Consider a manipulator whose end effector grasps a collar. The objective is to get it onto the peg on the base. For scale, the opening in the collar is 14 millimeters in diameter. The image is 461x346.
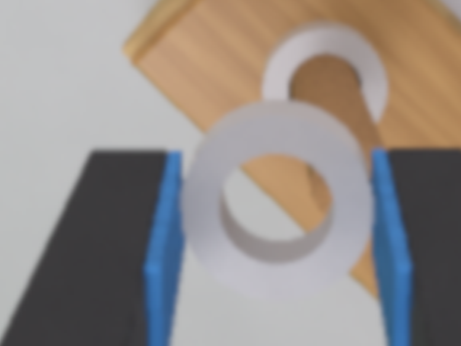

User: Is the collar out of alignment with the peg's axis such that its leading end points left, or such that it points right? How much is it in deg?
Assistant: Right, 4°

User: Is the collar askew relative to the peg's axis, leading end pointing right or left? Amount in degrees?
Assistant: Right, 4°

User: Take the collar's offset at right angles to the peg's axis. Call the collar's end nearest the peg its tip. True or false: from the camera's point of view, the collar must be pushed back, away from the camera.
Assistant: True
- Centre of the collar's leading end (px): (278, 188)
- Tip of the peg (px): (353, 183)
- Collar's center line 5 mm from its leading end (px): (277, 201)
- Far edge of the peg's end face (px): (362, 224)
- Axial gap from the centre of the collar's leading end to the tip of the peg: 19.1 mm
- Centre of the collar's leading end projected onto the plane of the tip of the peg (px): (273, 144)
